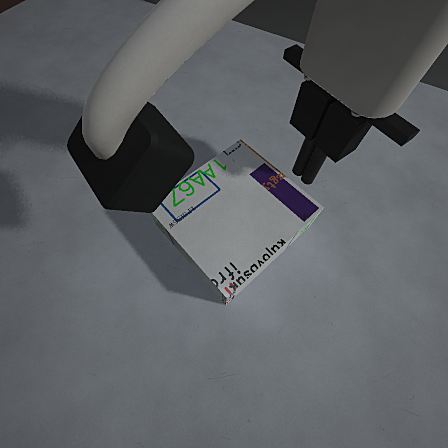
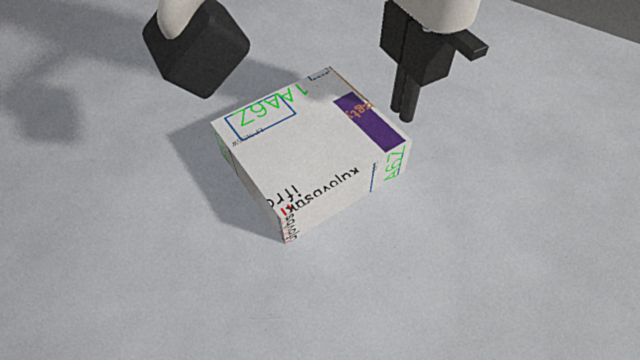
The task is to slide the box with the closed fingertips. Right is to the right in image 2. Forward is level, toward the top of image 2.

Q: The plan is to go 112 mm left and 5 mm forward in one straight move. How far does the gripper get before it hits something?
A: About 24 mm
